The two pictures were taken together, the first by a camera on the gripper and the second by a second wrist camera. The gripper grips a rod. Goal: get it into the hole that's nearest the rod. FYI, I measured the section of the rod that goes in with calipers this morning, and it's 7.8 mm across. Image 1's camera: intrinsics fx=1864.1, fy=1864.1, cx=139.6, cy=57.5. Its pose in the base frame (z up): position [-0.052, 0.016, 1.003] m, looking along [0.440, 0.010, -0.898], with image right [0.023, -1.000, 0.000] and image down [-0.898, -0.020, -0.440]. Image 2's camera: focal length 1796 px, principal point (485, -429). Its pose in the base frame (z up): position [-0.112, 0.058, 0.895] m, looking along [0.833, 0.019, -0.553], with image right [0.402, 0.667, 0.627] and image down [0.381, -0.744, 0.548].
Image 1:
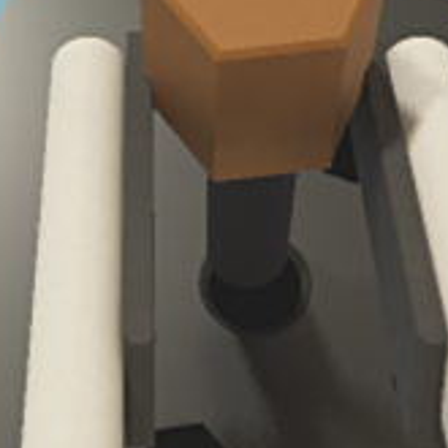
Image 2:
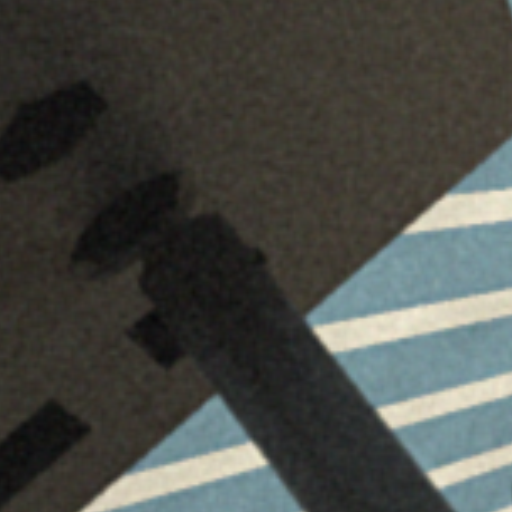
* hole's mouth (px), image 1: (255, 283)
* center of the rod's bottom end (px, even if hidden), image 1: (246, 252)
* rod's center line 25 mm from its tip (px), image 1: (253, 149)
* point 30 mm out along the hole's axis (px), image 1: (275, 163)
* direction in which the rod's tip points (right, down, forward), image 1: [0.03, 0.44, 0.90]
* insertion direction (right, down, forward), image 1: [0.00, 0.44, 0.90]
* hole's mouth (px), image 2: (134, 226)
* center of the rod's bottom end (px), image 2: (177, 244)
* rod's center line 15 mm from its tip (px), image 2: (294, 400)
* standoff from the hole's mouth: 2.6 mm
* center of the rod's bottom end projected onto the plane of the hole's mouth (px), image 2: (159, 219)
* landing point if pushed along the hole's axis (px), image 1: (245, 261)

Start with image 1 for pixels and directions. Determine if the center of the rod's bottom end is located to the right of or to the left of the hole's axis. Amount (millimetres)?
1.3 mm left

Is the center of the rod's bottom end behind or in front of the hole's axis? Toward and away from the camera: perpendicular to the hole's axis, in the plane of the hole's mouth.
behind

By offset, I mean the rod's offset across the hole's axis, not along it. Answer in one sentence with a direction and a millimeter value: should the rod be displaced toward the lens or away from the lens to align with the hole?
It should be displaced 2.0 mm toward the lens.

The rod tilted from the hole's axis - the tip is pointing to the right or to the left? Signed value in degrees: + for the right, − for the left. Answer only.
1.6
